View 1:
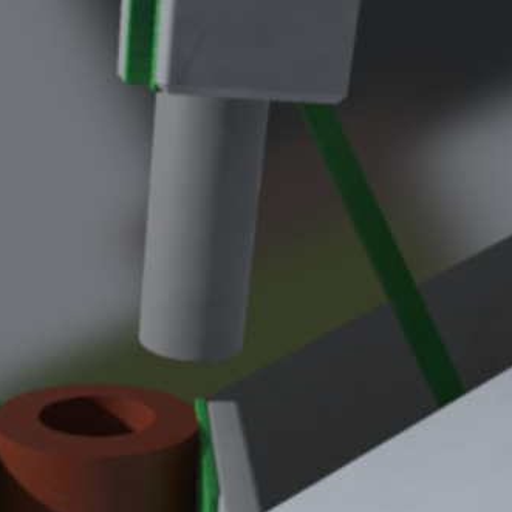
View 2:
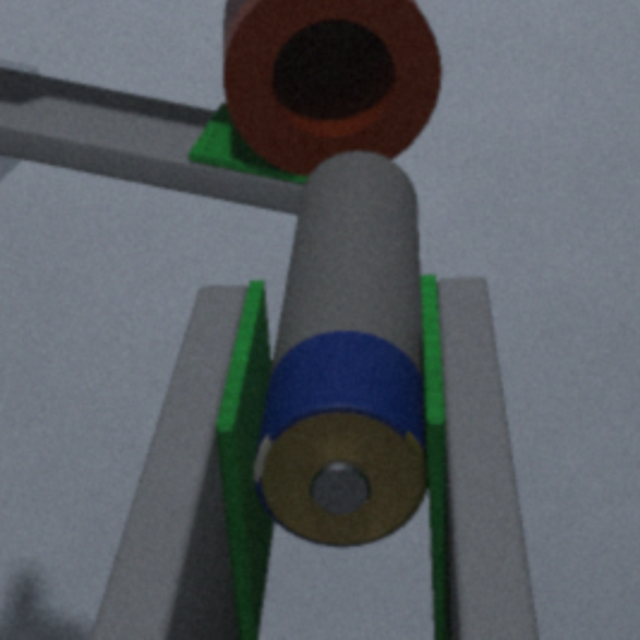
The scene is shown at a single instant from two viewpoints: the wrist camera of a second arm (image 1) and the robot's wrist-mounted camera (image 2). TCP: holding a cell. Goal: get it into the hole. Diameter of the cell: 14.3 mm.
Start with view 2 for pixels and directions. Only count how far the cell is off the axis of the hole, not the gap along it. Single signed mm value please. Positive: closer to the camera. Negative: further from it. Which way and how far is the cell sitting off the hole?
-13.3
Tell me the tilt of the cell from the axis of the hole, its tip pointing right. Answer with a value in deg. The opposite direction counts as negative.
8.0
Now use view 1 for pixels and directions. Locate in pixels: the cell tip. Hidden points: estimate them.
(190, 343)
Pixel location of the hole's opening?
(96, 414)
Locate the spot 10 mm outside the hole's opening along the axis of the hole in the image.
(98, 342)
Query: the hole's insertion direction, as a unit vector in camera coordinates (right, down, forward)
[-0.03, 0.99, 0.12]
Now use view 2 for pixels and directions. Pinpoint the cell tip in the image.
(359, 203)
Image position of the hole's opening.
(334, 78)
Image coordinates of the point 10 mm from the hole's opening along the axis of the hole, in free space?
(341, 106)
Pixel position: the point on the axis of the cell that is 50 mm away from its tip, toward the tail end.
(340, 480)
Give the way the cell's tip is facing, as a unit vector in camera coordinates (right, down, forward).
[0.00, -0.34, 0.94]
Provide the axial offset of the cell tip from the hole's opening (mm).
9.1 mm
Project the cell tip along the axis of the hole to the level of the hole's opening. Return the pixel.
(351, 173)
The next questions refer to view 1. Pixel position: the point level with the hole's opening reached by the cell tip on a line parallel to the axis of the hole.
(187, 405)
